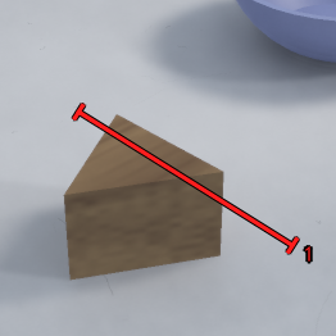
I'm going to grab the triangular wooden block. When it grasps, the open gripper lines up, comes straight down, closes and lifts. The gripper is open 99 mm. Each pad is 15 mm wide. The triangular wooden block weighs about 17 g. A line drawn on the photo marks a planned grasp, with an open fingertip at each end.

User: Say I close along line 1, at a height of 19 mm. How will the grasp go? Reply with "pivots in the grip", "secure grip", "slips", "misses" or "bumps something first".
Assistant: secure grip
